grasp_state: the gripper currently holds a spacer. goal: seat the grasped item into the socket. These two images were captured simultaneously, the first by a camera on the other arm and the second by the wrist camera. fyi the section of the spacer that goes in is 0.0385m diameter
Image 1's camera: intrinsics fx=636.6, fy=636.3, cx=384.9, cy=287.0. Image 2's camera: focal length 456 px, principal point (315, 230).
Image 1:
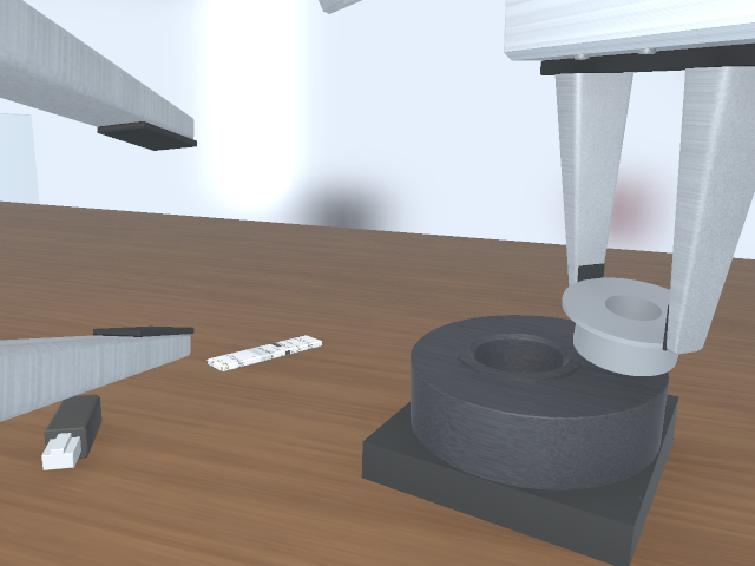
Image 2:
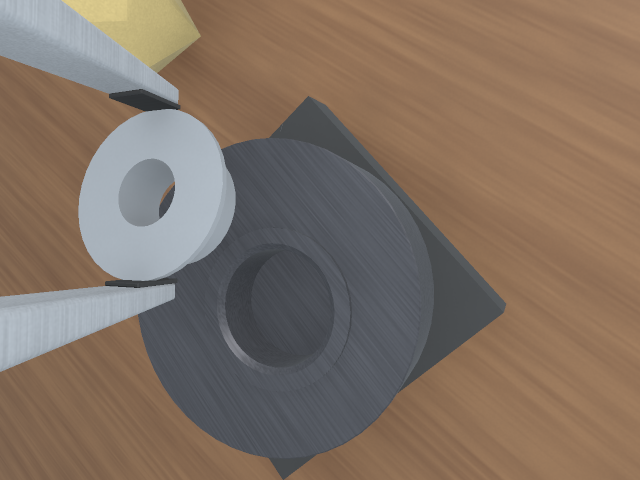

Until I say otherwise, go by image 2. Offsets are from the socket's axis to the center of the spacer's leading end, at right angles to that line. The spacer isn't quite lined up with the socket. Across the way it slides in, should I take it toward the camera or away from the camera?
toward
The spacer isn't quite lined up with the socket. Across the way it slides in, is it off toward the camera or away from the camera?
away
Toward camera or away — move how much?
24.6 mm toward the camera.
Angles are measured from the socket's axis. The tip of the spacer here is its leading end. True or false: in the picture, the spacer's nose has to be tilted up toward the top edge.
True
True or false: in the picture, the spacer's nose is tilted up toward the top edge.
False
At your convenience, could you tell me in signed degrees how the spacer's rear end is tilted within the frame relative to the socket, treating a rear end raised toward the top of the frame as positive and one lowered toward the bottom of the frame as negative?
+9°
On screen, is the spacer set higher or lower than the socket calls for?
higher
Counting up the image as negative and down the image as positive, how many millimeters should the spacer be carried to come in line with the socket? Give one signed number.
+35.0 mm
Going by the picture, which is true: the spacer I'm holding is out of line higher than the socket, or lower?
higher
